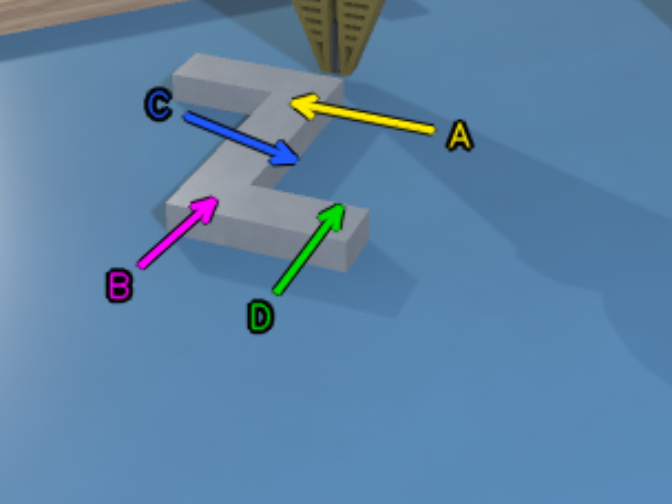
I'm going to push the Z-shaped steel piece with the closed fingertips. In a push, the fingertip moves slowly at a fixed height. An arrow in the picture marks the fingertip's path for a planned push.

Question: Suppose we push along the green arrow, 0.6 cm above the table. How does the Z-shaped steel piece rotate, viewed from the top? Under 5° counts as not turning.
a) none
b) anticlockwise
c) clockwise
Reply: b

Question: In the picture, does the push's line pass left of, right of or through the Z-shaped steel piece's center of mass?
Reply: Right of it

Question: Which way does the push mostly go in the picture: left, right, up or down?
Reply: up

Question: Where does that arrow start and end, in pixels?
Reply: From (277, 291) to (339, 208)
